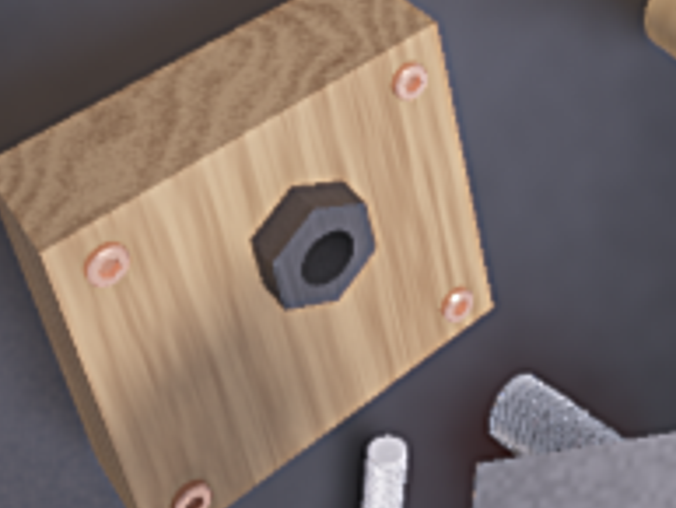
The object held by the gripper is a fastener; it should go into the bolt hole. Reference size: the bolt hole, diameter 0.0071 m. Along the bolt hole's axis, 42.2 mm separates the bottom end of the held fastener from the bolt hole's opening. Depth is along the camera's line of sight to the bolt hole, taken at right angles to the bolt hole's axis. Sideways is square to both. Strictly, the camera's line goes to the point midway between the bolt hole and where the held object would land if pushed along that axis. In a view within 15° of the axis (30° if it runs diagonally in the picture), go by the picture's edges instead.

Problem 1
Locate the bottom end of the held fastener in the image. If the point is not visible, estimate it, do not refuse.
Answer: (513, 406)
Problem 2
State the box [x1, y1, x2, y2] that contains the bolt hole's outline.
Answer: [301, 229, 354, 286]
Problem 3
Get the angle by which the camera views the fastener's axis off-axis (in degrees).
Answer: 54°
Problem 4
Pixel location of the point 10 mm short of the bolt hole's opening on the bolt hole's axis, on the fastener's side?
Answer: (373, 305)
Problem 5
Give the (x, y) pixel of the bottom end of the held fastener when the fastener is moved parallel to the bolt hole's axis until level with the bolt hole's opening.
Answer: (285, 175)
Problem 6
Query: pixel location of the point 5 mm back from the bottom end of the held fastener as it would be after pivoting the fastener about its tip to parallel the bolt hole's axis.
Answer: (548, 441)
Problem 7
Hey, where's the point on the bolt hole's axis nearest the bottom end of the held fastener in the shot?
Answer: (552, 494)
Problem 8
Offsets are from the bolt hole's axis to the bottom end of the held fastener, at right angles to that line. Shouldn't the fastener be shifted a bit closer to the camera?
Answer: No
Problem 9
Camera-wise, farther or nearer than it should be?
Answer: Nearer
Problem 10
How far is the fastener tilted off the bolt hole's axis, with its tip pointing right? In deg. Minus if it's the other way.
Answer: -7
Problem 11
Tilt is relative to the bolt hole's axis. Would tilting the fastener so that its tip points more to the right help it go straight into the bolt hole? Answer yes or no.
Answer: yes
